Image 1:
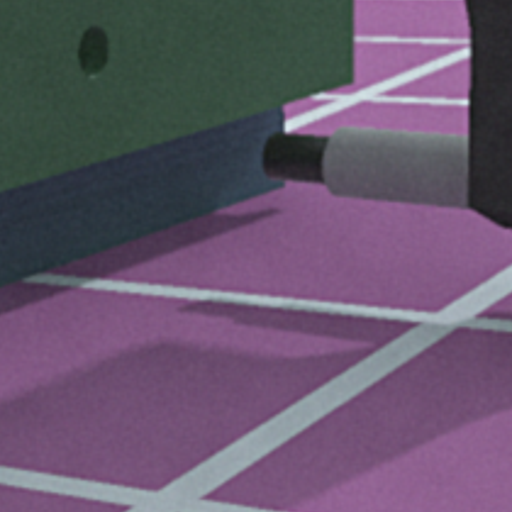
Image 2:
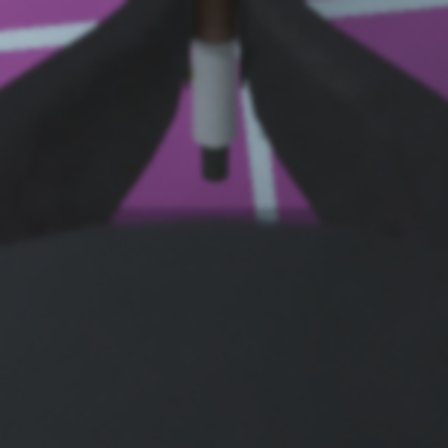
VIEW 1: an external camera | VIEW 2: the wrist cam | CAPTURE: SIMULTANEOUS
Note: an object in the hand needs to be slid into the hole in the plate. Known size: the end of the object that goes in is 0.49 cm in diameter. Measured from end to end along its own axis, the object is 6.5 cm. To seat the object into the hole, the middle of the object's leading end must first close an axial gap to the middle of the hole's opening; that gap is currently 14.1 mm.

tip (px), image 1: (274, 155)
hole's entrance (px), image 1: (93, 51)
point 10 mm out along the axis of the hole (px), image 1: (177, 55)
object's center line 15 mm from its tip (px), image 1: (409, 167)
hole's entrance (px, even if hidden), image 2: (284, 295)
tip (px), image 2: (215, 173)
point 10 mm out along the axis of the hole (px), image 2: (286, 242)
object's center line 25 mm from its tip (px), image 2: (215, 37)
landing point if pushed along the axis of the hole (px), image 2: (215, 245)
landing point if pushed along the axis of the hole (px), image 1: (157, 145)
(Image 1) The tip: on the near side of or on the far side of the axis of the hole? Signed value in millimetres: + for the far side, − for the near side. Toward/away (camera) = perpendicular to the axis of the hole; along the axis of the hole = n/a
13.0
